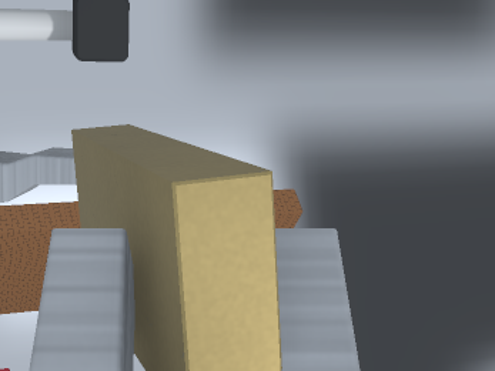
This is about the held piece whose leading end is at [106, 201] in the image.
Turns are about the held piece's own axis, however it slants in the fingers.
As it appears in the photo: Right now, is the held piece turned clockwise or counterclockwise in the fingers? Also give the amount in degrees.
4° counterclockwise
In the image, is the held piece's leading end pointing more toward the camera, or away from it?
Away
